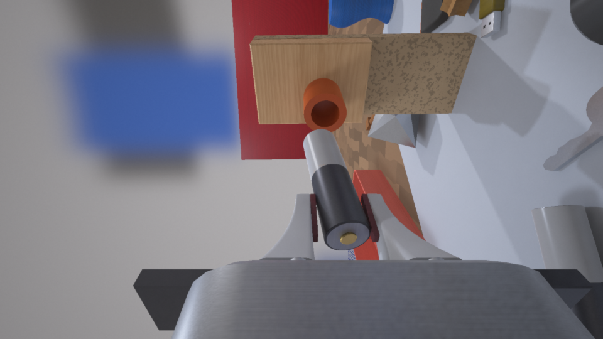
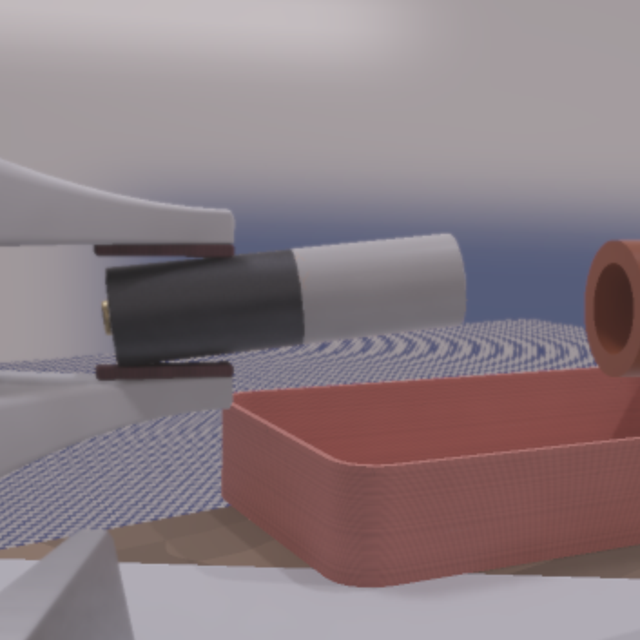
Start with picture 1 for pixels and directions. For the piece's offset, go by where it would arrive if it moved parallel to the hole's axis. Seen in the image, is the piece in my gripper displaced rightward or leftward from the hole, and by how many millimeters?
Leftward, 6.0 mm
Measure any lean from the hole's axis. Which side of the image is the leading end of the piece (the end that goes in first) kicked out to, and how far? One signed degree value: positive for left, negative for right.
6°
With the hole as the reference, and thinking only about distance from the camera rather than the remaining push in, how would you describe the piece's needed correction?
Closer to the camera
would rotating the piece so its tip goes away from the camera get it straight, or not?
yes
